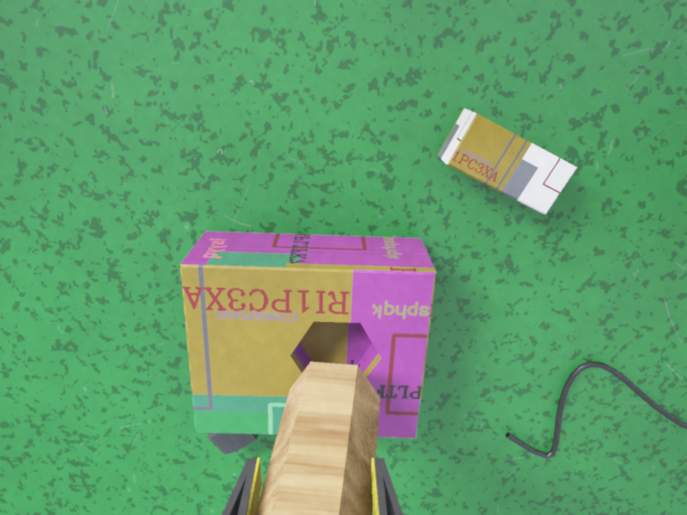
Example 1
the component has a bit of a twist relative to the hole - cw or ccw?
ccw

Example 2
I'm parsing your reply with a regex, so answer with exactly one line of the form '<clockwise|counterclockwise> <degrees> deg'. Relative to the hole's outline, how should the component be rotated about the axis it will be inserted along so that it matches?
clockwise 2 deg

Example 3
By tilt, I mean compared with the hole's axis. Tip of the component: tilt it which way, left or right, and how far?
7° to the left

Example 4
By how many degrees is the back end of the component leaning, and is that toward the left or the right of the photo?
7°, toward the left.

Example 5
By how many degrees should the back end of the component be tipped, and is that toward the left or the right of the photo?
7°, toward the right.

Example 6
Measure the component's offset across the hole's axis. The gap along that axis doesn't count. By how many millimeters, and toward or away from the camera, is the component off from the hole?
7.1 mm away from the camera.

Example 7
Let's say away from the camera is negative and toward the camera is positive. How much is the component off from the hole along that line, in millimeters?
-7.1 mm

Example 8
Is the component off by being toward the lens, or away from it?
Away from the lens, 7.1 mm.

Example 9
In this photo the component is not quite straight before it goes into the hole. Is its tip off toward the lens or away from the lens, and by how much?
Toward the lens, 9°
